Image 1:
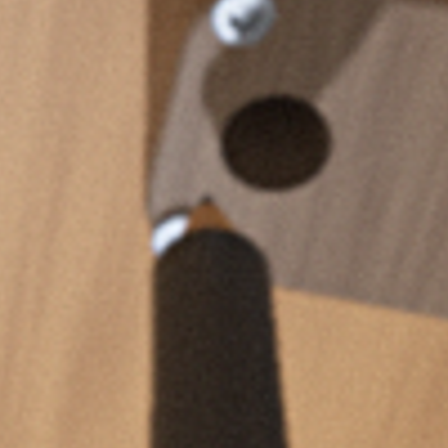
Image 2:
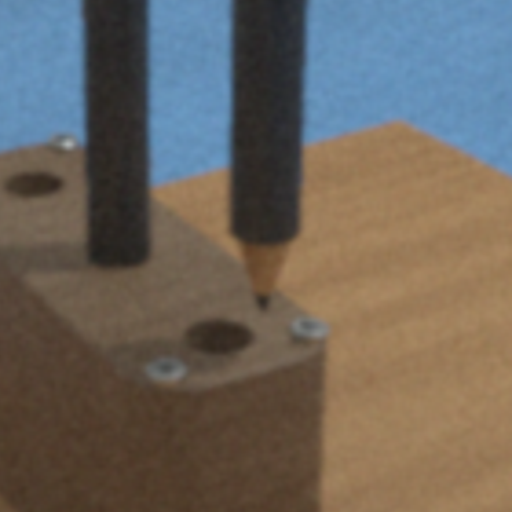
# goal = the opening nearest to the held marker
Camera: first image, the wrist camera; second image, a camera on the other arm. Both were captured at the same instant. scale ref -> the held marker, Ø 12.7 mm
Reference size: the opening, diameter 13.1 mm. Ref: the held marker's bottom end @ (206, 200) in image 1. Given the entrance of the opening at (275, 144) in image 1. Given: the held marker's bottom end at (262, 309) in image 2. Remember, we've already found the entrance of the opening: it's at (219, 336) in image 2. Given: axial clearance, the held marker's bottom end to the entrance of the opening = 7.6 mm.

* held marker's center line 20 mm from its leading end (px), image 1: (211, 302)
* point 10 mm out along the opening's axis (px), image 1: (281, 189)
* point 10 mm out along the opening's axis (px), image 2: (219, 287)
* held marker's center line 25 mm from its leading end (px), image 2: (265, 181)
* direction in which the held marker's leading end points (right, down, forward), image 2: [-0.01, 0.91, 0.42]
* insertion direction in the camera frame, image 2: [-0.01, 0.91, 0.42]
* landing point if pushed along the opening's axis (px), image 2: (262, 347)
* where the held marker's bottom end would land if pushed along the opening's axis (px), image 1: (204, 166)

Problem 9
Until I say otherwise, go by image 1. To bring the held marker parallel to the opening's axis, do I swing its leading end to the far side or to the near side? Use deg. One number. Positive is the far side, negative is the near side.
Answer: 0

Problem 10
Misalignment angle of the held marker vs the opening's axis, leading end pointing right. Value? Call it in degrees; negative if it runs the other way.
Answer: 0

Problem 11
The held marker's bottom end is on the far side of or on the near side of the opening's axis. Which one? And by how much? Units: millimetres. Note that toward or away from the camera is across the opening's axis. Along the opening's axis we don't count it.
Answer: 2.0 mm to the far side

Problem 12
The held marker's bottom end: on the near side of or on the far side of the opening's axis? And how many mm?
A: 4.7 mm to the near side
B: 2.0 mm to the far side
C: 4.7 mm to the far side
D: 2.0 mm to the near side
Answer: B

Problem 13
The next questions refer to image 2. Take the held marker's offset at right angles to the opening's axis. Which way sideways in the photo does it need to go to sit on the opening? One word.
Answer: left
